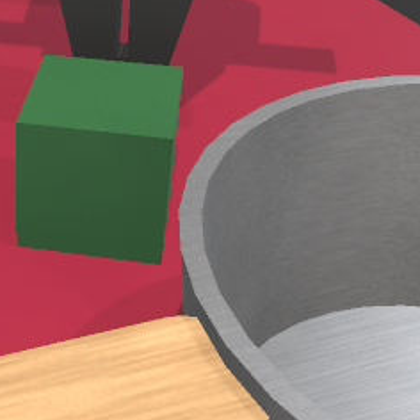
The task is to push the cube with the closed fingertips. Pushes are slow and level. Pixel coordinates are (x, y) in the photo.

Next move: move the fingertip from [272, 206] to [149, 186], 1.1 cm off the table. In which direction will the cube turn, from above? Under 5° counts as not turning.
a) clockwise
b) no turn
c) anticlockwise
b
